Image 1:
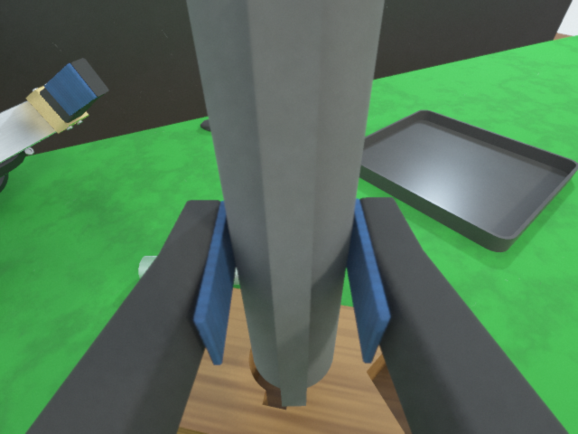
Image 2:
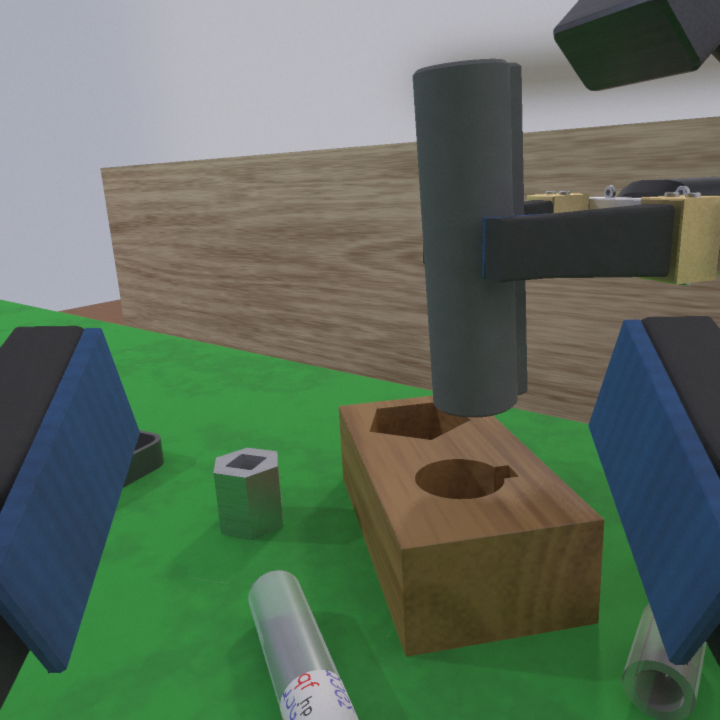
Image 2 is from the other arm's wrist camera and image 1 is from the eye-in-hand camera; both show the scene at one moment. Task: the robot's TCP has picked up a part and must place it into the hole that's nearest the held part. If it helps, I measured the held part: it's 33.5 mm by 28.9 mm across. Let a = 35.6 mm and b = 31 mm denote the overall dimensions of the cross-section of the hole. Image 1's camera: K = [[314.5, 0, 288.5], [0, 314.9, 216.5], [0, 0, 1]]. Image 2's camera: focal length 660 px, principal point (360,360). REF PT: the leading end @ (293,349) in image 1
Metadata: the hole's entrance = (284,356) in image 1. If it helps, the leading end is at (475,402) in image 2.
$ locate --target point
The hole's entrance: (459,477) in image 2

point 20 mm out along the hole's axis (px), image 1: (283,333)
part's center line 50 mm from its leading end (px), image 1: (291,251)
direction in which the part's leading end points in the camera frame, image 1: [0.02, 0.77, 0.64]
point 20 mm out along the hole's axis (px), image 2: (458,424)
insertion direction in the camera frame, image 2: [0.05, 0.96, 0.28]
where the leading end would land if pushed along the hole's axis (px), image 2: (475,468)
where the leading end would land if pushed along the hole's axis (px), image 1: (293,377)

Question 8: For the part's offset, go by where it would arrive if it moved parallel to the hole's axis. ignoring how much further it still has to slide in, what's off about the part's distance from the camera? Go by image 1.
it's too close

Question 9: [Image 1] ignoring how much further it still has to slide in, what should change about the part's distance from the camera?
make it farther

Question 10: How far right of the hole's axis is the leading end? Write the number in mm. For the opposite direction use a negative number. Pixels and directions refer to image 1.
+3.4

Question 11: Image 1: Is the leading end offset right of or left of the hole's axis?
right

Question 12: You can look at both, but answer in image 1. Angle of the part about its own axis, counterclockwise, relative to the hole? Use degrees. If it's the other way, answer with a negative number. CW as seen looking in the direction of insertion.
+12

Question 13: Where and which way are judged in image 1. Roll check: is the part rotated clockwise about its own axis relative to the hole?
no

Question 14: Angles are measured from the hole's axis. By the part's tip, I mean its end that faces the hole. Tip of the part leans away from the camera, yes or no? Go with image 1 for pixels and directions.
No

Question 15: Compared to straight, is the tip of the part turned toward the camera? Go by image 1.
Yes
